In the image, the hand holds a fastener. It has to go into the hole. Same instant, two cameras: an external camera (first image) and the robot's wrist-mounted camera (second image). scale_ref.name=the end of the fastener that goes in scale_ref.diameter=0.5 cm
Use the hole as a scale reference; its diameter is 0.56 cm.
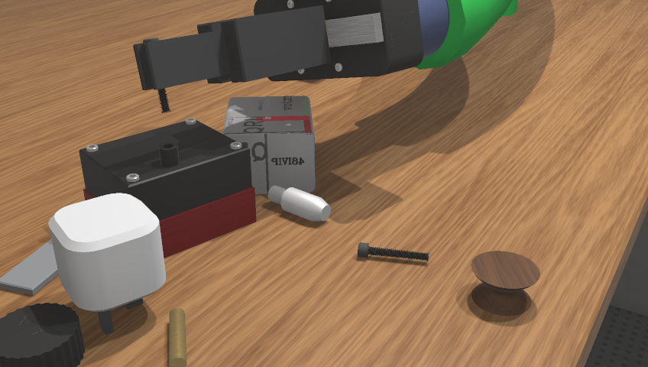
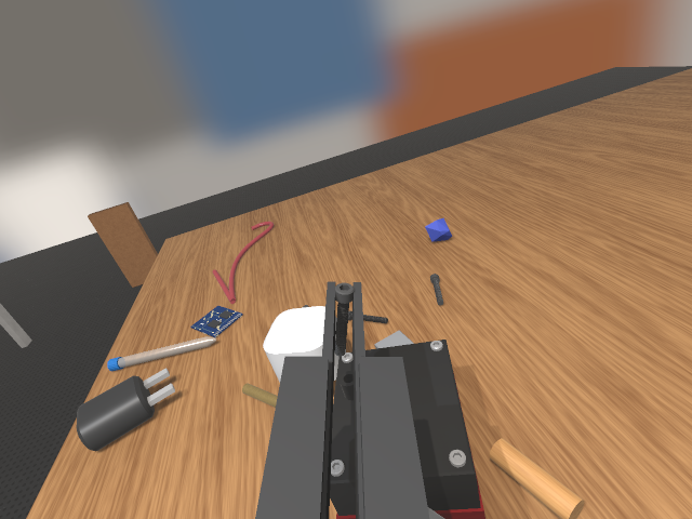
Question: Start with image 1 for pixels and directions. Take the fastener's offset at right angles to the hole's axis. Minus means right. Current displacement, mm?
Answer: -0.9 mm
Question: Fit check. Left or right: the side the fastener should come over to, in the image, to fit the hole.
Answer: Left
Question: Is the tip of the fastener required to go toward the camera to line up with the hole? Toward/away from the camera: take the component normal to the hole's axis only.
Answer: Yes
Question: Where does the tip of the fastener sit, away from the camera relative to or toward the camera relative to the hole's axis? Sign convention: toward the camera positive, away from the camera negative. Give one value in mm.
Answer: -1.1
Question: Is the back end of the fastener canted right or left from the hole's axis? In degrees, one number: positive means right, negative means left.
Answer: -6
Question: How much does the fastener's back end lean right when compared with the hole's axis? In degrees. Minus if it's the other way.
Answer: -6
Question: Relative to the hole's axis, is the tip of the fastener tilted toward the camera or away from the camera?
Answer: Toward
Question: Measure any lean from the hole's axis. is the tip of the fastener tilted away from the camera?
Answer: no
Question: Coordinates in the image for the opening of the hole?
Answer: (168, 146)
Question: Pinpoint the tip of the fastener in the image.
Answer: (166, 112)
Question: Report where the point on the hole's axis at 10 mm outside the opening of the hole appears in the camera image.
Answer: (166, 128)
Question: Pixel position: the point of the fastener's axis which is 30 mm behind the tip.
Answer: (153, 53)
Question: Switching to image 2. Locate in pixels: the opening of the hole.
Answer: (348, 378)
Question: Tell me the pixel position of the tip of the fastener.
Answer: (340, 352)
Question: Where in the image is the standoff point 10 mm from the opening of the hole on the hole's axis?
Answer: (343, 363)
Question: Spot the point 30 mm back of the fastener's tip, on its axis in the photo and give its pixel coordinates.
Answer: (343, 301)
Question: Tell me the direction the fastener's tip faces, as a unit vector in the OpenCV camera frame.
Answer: [-0.06, 0.84, 0.55]
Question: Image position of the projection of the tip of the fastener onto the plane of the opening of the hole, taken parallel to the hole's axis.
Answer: (349, 380)
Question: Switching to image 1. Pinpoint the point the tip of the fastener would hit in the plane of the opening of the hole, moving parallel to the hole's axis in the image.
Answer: (169, 145)
